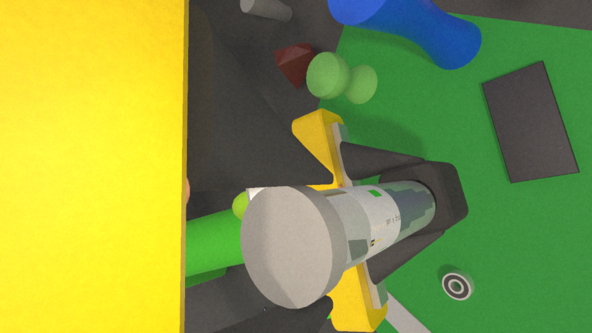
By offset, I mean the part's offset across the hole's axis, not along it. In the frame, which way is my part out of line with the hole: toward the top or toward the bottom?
bottom
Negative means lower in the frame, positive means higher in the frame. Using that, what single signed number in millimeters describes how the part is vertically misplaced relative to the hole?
-1.2 mm
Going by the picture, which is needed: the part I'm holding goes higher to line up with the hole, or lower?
higher
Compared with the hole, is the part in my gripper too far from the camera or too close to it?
It's too close to the camera.
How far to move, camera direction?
4.5 mm away from the camera.
